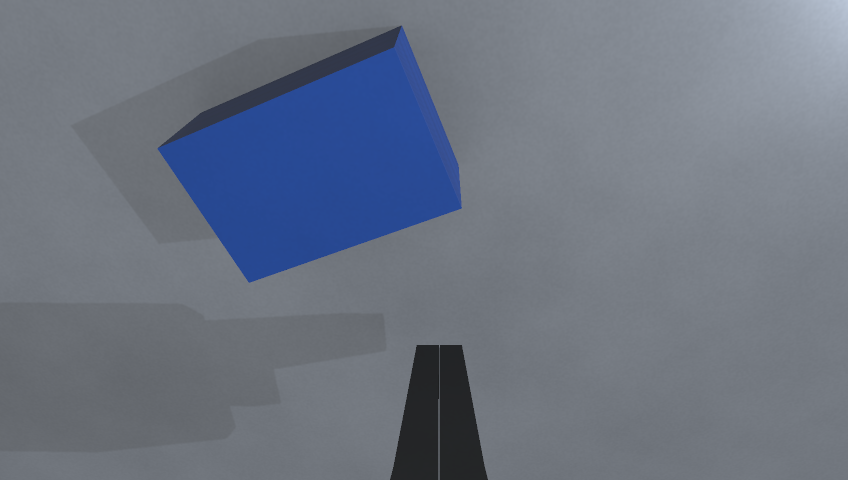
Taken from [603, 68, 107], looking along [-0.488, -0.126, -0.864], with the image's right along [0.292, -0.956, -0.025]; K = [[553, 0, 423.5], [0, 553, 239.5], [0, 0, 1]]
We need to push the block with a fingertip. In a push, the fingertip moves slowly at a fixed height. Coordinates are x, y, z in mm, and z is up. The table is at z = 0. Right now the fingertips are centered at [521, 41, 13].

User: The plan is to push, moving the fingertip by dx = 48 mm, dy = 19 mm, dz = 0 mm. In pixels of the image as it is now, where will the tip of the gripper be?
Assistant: [420, 144]

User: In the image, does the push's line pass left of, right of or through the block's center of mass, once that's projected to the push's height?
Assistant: Right of it

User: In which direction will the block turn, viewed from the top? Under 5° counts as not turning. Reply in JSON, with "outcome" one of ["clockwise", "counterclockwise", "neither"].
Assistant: {"outcome": "counterclockwise"}
